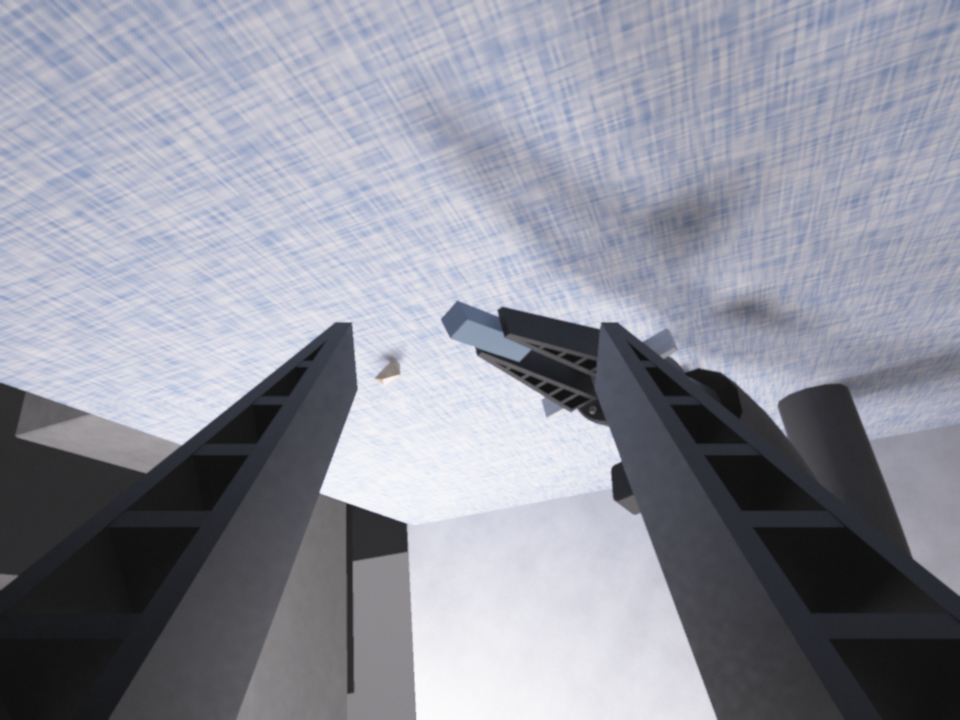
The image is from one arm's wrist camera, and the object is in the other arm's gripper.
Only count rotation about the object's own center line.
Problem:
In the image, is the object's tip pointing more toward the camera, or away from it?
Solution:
toward
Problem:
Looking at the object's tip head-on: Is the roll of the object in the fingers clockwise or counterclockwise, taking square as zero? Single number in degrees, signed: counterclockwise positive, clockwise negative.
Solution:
13.3
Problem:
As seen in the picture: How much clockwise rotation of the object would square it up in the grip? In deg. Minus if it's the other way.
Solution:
13.3
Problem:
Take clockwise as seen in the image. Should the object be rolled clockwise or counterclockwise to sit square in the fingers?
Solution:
clockwise
